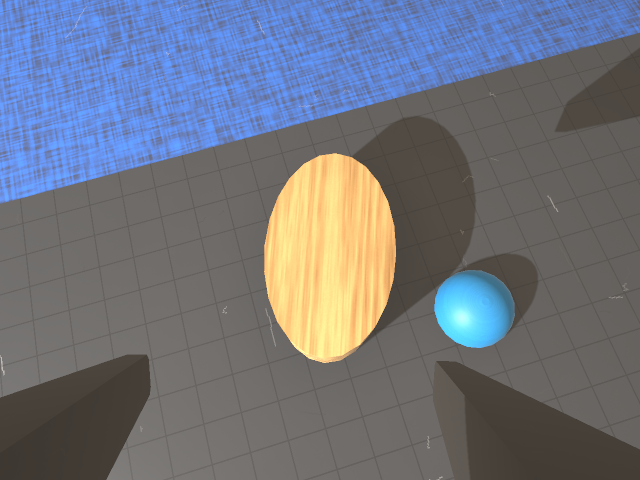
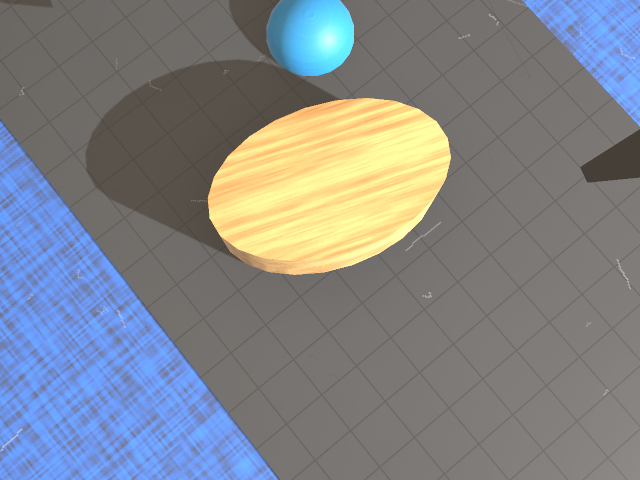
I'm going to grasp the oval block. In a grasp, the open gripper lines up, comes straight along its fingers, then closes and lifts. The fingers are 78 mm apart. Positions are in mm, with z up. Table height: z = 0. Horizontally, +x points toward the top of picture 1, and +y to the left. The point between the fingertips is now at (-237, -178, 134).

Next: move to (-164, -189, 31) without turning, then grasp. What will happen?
It's held firmly, and lifts cleanly.

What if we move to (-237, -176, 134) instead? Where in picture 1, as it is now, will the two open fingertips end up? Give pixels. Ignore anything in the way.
(140, 373) and (424, 379)

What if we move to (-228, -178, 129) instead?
(159, 341) and (427, 346)
